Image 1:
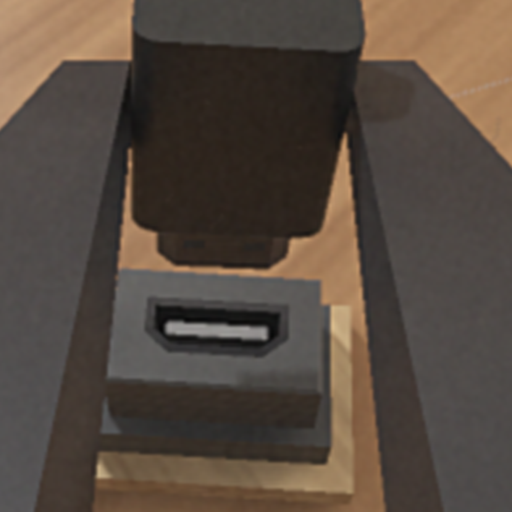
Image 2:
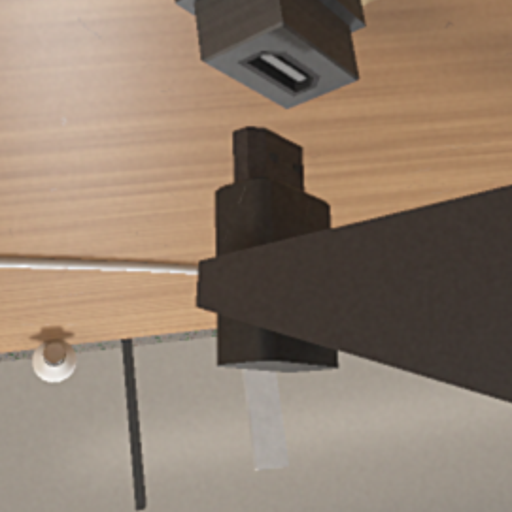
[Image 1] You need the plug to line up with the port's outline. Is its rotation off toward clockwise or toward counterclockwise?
It's off toward counterclockwise.

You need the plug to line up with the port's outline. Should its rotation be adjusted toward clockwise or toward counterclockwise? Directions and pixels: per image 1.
It should be adjusted toward clockwise.

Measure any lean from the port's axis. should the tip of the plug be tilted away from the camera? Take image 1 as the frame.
yes

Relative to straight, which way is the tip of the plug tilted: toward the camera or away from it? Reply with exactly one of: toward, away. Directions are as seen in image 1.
toward

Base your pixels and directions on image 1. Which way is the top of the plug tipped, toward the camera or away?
away

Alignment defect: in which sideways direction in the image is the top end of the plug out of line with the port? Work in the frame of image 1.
Right

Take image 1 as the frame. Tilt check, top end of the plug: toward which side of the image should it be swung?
Left

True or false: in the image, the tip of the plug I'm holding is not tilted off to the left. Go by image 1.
False

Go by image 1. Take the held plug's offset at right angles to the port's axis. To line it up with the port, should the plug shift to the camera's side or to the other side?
the camera's side

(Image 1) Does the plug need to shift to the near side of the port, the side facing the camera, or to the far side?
near
